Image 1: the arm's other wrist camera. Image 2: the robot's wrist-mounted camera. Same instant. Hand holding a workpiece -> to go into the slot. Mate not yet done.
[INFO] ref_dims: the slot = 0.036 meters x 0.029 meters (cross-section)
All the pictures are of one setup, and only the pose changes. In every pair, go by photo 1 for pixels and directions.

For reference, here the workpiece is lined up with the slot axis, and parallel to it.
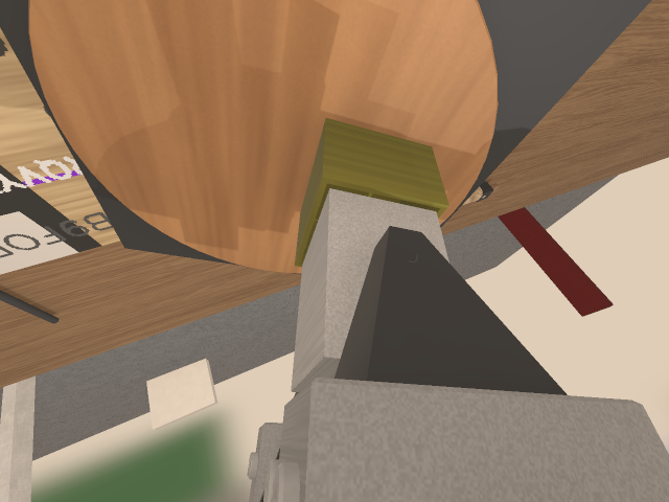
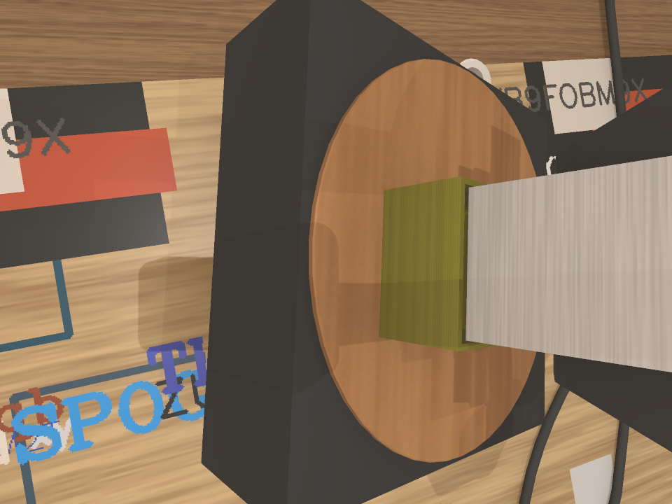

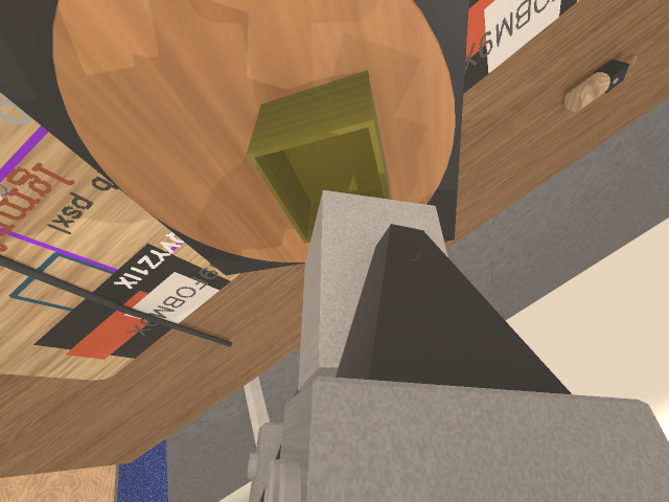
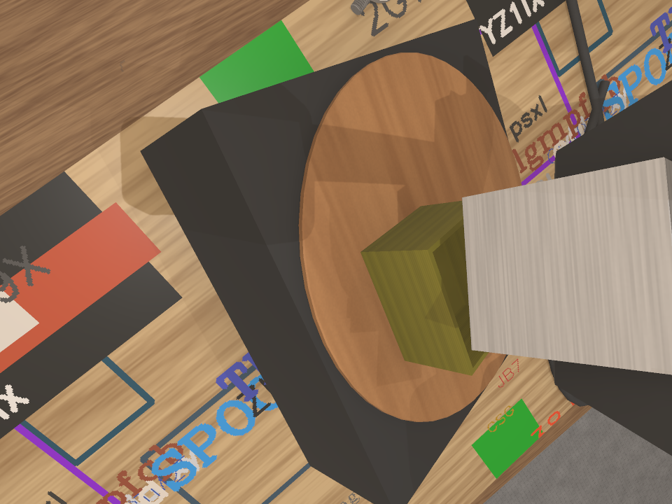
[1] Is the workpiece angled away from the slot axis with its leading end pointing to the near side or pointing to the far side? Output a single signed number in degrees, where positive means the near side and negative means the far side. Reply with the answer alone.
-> 3
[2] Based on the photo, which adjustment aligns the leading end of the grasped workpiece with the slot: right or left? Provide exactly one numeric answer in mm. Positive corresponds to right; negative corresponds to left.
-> -8
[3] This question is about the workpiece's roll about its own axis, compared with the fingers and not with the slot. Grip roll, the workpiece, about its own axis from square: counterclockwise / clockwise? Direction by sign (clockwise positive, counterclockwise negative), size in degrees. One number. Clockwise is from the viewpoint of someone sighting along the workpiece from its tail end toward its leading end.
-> -4
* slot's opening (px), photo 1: (331, 196)
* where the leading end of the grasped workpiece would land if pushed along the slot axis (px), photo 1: (359, 210)
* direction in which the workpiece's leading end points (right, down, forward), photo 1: [0.00, -0.85, 0.52]

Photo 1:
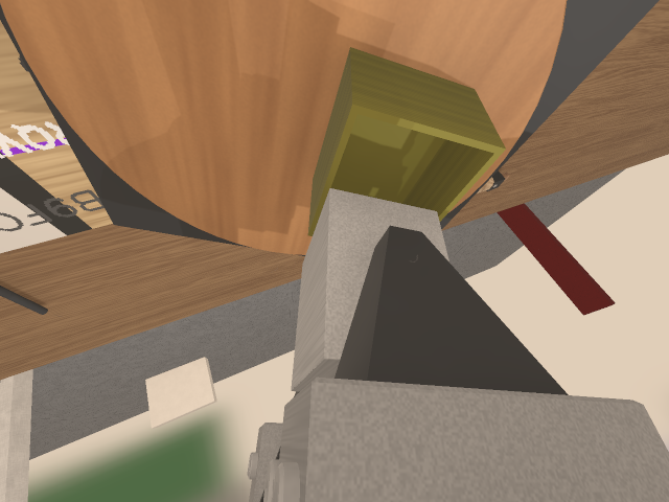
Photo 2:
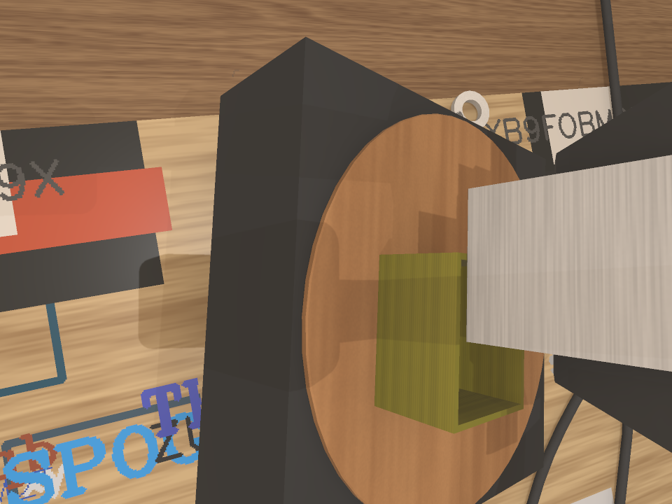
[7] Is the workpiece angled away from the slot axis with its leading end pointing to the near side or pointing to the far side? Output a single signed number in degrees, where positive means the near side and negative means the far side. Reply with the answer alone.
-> 0
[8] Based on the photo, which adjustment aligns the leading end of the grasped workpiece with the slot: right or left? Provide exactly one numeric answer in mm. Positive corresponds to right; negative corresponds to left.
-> 8
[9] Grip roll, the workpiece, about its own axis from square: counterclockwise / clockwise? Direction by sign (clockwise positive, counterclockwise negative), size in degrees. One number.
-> 0
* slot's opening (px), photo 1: (389, 199)
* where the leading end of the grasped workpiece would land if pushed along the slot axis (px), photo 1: (360, 240)
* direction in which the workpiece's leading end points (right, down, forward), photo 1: [0.02, -0.83, 0.56]

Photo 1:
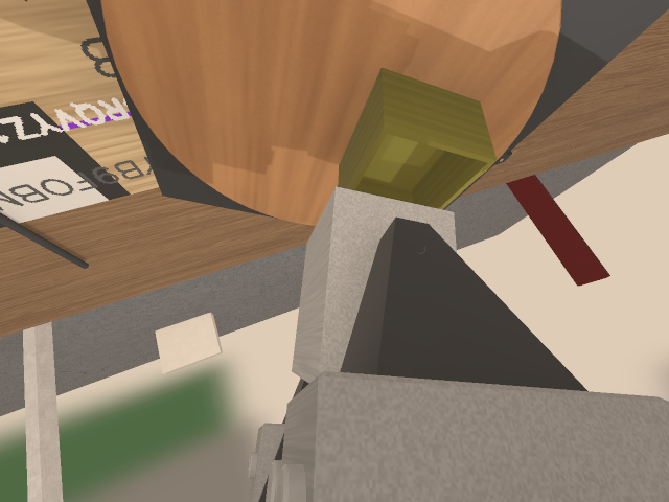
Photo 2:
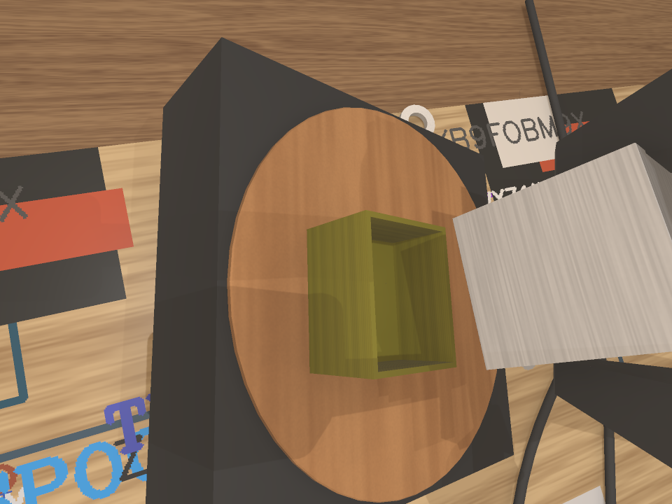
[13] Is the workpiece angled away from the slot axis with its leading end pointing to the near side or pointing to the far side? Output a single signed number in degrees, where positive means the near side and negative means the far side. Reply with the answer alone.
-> 7
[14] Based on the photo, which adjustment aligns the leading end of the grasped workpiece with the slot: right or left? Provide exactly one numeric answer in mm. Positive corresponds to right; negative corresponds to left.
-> 11
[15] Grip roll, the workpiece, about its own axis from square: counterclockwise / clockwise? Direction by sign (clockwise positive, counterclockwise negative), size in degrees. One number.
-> 0
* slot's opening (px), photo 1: (404, 192)
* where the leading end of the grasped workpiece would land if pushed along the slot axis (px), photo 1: (367, 182)
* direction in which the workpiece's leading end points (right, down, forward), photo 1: [0.08, -0.94, 0.33]

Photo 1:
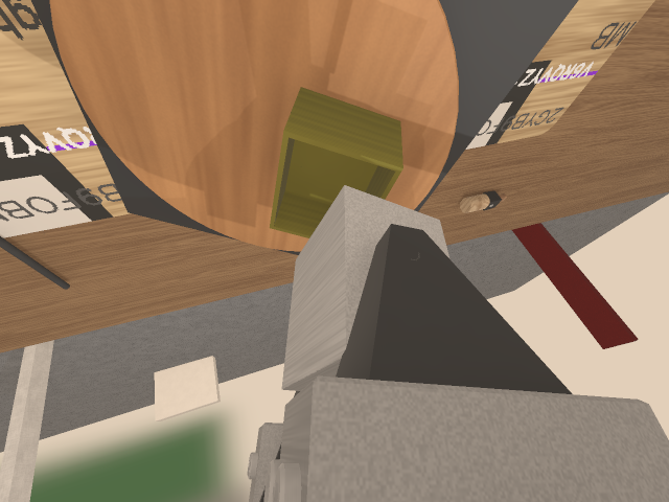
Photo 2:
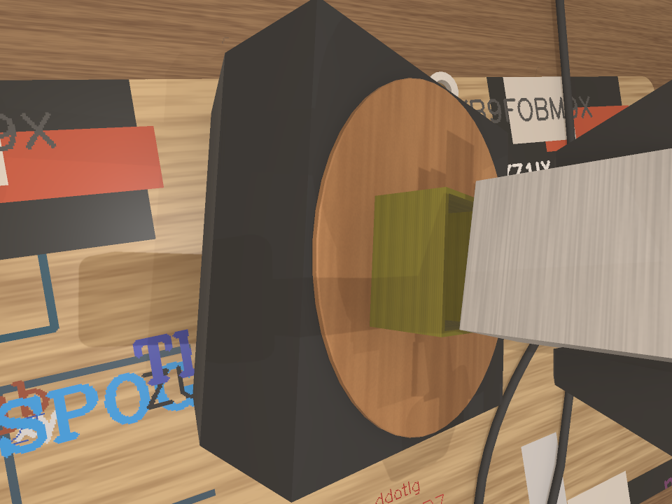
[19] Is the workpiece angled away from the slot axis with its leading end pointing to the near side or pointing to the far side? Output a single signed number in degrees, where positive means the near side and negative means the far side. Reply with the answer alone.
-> 2
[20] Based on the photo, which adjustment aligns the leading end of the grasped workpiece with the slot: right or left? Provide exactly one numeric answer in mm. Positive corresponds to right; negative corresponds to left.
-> -11
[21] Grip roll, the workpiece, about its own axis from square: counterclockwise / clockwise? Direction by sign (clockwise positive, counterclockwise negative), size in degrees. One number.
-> 9
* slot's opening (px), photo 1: (326, 202)
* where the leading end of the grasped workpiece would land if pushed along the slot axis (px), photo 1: (362, 211)
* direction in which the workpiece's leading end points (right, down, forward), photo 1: [0.01, -0.82, 0.57]

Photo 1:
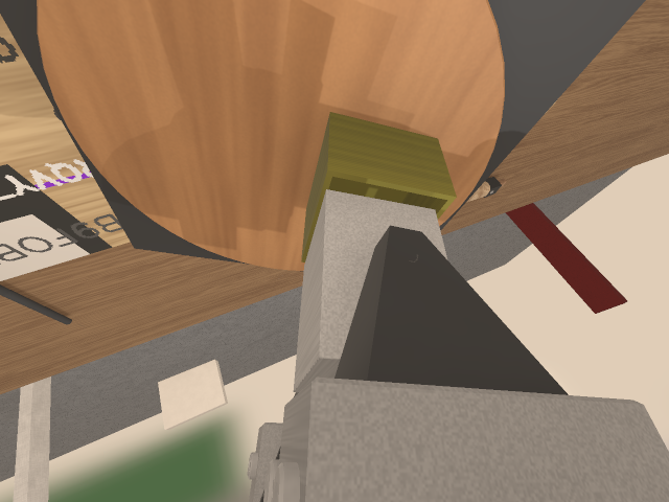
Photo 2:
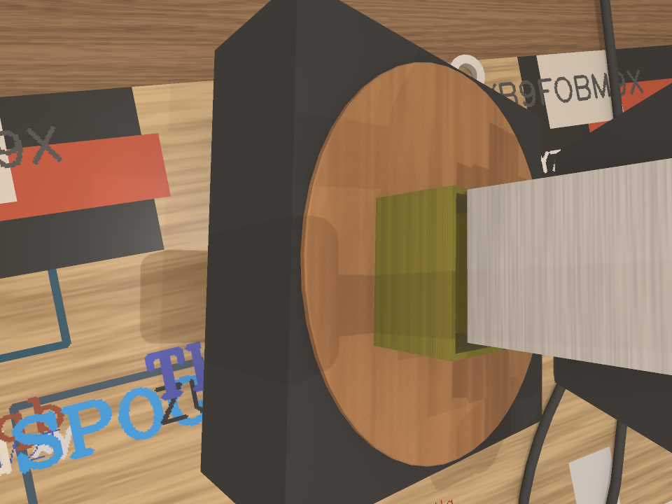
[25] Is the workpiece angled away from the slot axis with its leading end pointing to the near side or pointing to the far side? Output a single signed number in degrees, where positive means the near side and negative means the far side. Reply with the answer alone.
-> 0
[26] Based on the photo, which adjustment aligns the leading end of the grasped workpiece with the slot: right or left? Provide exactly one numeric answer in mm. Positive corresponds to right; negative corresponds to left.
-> 2
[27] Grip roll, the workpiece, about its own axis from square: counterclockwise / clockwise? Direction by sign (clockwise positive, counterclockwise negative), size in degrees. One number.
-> -2
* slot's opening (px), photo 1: (367, 234)
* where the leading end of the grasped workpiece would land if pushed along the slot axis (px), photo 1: (360, 237)
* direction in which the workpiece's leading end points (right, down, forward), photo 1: [0.01, -0.82, 0.57]
